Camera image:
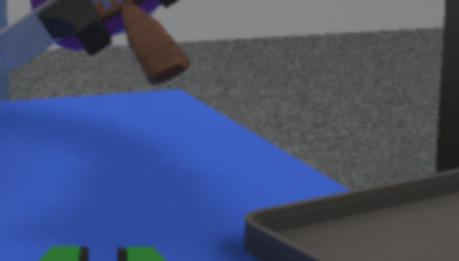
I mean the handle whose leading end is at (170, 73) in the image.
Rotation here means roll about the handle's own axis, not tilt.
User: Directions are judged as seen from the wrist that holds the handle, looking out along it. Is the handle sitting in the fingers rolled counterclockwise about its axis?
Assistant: Yes
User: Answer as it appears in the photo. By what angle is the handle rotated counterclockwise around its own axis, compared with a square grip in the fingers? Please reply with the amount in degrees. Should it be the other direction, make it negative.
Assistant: -5
